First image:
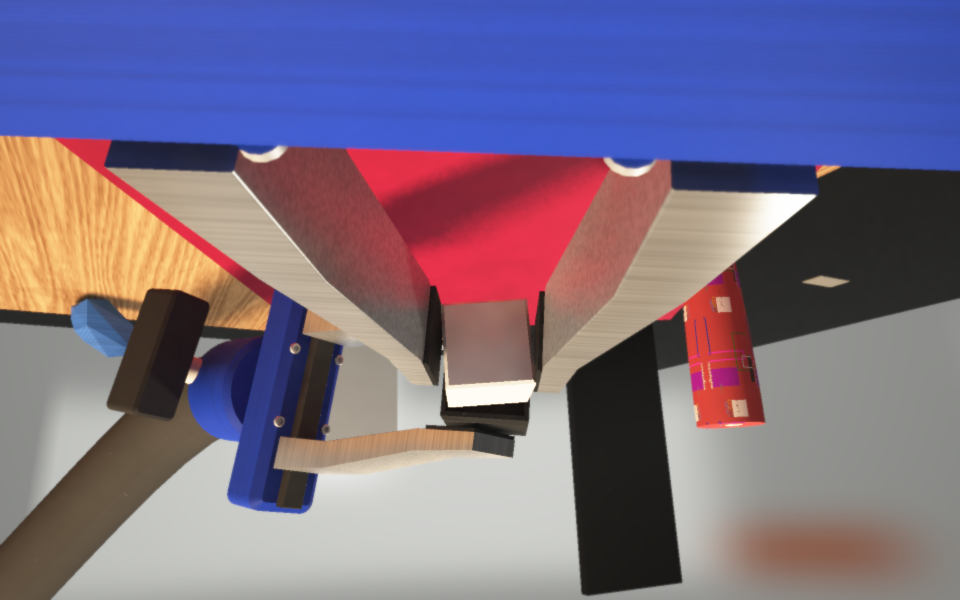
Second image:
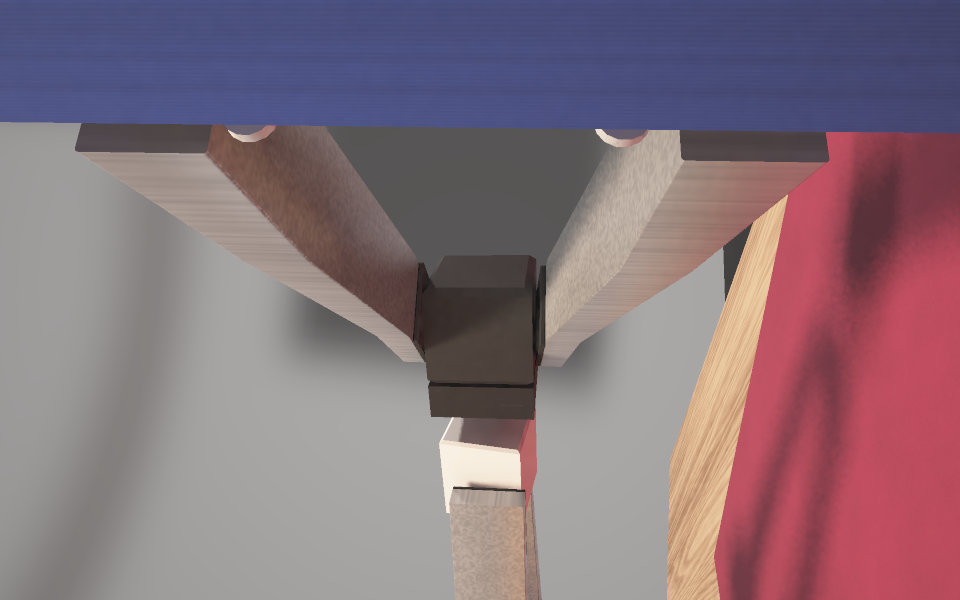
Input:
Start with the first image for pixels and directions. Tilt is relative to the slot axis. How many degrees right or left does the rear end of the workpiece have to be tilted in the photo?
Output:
3° left.

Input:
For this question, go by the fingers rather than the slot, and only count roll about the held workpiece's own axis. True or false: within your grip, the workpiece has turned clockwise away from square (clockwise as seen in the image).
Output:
False

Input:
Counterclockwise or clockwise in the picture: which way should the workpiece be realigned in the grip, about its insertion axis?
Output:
clockwise

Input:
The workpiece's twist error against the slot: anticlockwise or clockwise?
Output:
The twist error is anticlockwise.
